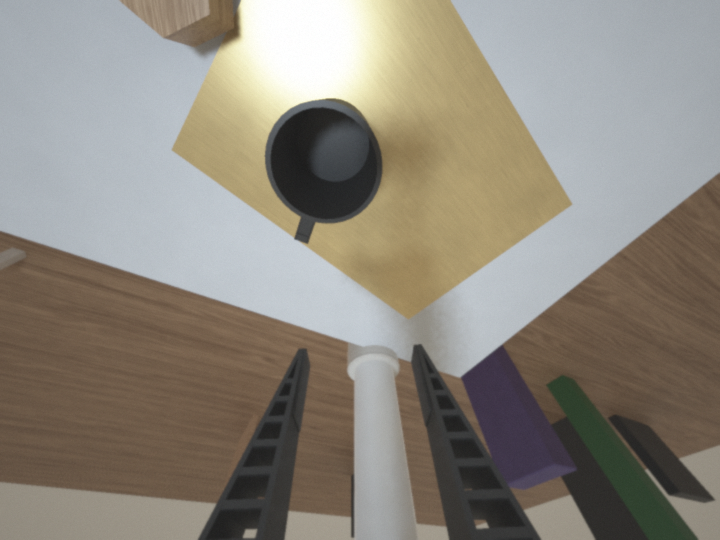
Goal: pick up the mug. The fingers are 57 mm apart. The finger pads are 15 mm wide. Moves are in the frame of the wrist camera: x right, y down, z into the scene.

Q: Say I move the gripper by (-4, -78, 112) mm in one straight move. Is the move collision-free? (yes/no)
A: yes

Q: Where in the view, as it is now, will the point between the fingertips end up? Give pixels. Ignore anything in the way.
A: (356, 238)

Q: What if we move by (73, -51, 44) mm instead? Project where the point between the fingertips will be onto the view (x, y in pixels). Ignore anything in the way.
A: (460, 265)

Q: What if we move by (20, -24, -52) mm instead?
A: (417, 335)

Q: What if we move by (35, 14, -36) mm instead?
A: (445, 418)

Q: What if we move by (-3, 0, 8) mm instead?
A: (354, 350)
